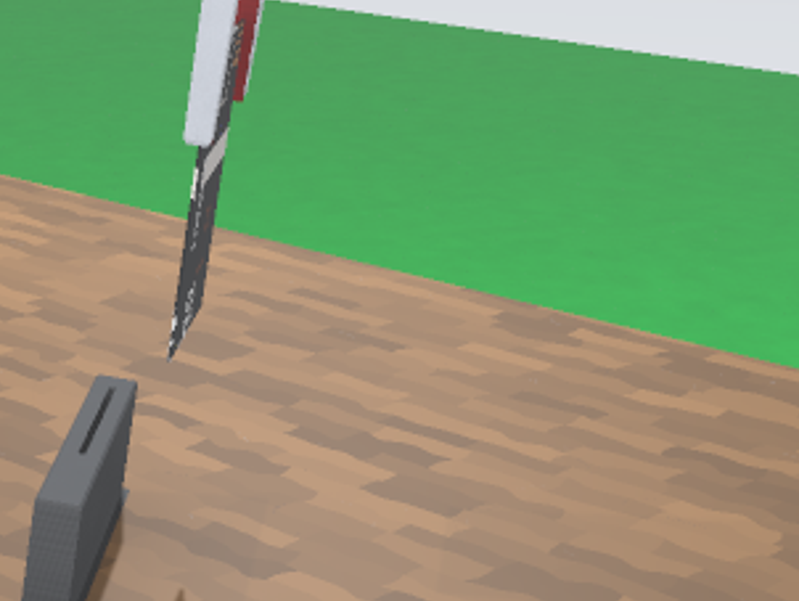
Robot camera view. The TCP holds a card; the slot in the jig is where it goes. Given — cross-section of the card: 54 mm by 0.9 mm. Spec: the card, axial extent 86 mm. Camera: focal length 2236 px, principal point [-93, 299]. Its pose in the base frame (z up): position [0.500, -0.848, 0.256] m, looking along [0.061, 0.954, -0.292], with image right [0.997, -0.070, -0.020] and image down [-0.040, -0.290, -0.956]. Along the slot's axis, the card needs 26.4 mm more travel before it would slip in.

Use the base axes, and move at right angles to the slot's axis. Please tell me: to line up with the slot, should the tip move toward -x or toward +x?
-x

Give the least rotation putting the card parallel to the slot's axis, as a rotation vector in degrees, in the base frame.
[0, 0, 0]

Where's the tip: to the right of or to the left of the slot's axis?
right

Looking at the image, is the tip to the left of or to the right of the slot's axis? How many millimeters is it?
right, 21 mm

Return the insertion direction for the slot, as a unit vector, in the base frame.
[-0.12, 0.04, -0.99]

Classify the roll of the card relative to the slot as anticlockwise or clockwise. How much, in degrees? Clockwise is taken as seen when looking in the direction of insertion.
clockwise, 3 degrees

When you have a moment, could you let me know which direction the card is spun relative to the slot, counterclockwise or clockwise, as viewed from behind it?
Clockwise

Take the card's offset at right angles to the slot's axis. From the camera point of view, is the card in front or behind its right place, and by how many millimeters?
Behind, 9 mm

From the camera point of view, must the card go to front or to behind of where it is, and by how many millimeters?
To front, 9 mm
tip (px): [184, 333]
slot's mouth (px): [97, 419]
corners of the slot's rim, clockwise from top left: [109, 387], [116, 388], [85, 454], [78, 452]
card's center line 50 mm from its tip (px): [210, 162]
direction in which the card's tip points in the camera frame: [-0.10, 0.94, 0.32]
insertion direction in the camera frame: [-0.10, 0.94, 0.32]
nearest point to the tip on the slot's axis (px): [109, 332]
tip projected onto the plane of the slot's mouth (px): [171, 419]
